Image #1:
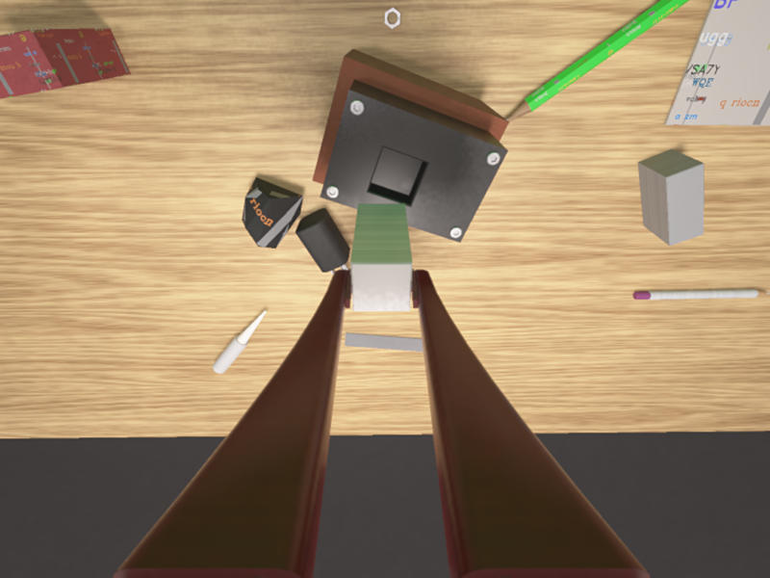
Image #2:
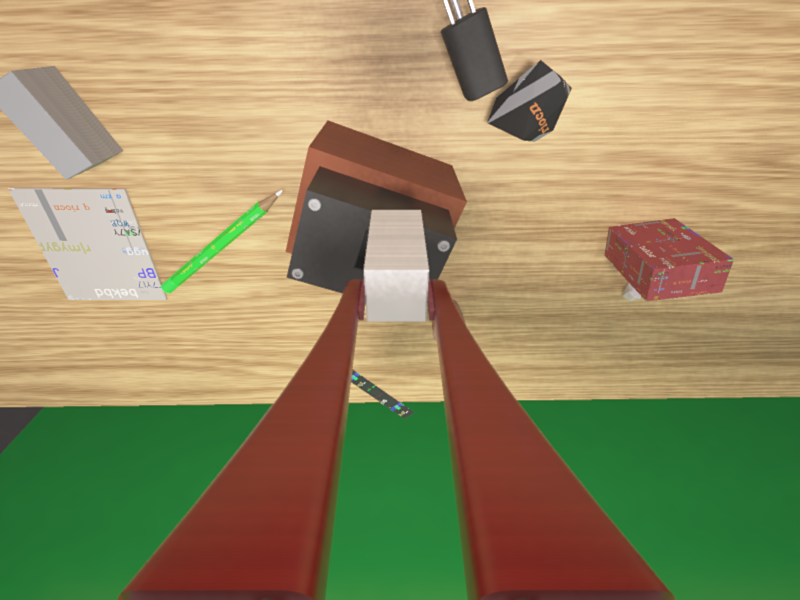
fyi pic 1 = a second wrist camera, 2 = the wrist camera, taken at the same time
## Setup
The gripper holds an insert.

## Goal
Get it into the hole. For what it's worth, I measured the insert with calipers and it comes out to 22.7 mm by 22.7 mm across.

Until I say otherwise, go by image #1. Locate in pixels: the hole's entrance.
(397, 177)
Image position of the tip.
(381, 224)
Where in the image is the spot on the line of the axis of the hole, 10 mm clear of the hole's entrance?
(398, 184)
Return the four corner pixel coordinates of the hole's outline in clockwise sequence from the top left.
(383, 147), (427, 163), (410, 205), (368, 191)
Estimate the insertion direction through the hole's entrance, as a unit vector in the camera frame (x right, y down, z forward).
[0.00, -0.56, 0.83]
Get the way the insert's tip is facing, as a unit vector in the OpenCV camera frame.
[0.00, -0.56, 0.83]
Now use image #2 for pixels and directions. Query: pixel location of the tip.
(396, 231)
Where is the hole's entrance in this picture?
(381, 256)
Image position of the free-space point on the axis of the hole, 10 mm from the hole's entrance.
(380, 265)
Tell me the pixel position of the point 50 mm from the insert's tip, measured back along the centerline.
(396, 288)
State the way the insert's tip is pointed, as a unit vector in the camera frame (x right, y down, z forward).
[0.00, -0.56, 0.83]
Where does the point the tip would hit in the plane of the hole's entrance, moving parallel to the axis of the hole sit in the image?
(396, 221)
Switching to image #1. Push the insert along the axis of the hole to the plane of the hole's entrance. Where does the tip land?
(381, 214)
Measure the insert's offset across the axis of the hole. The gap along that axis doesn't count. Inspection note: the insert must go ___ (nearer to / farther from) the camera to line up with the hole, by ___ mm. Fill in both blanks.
Nearer to, 20 mm
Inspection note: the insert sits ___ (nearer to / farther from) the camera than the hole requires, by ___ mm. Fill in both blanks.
Farther from, 20 mm
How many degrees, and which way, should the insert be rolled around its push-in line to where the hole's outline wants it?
19° clockwise.
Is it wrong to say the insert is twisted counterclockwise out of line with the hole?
No
